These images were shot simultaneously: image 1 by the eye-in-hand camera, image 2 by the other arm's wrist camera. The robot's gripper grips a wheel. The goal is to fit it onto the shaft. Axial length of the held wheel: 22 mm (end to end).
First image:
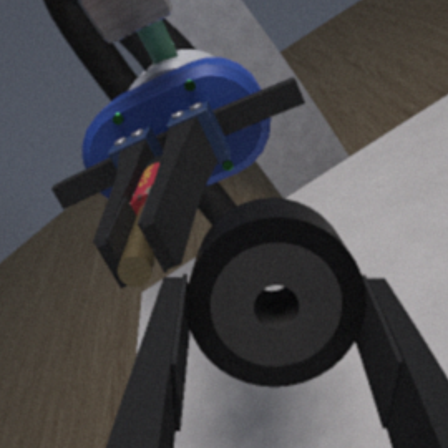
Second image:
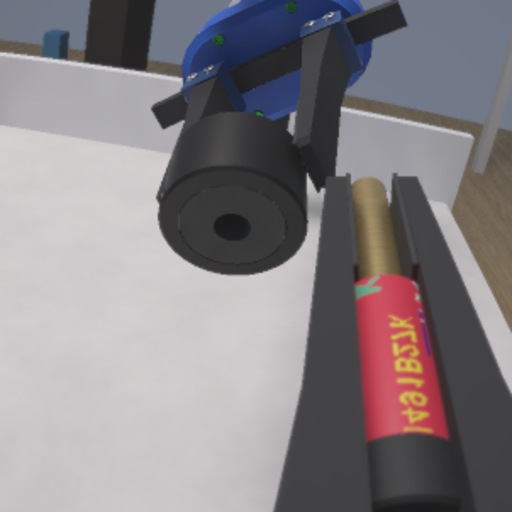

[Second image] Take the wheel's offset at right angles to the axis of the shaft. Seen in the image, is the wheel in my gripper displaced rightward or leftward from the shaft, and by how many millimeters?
Leftward, 29.2 mm
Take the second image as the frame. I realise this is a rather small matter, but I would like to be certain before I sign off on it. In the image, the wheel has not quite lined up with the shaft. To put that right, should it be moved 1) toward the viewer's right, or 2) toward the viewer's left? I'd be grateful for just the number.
1
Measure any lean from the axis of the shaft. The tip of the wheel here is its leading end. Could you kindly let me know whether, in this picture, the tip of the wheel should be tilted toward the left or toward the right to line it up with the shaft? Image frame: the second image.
The tip should be tilted toward the left.
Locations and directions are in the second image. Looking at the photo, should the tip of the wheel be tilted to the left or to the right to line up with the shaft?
To the left.
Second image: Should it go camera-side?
Yes.
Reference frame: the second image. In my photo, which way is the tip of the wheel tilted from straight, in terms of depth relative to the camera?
Away from the camera
